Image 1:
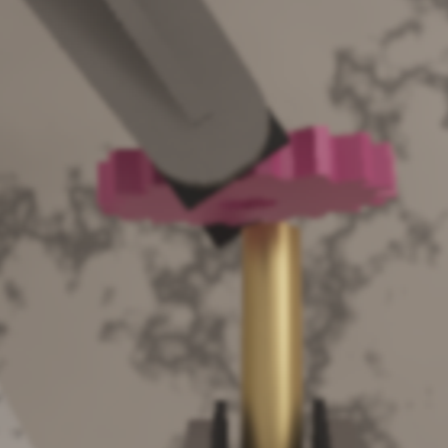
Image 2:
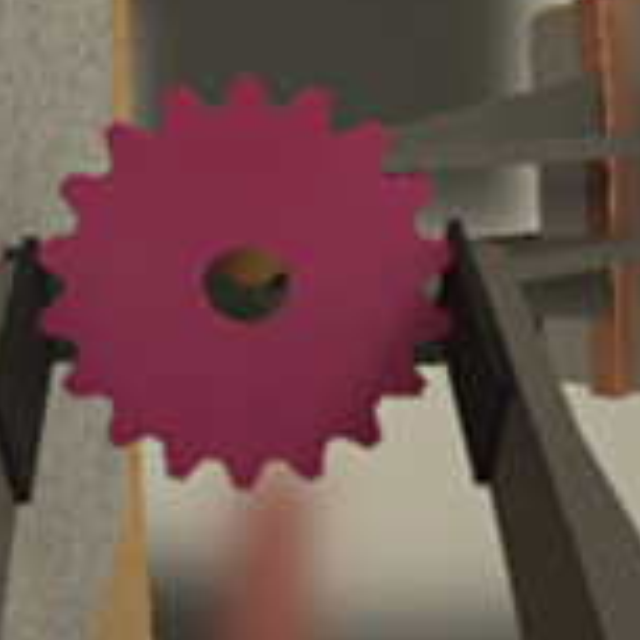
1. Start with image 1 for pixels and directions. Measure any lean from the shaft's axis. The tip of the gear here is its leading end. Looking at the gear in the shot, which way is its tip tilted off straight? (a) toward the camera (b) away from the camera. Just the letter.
b
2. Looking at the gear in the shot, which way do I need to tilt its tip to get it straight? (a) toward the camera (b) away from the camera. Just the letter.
a
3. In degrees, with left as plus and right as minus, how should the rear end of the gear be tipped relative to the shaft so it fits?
-3°
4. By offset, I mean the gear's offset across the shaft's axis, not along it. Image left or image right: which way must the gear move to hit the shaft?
Image right
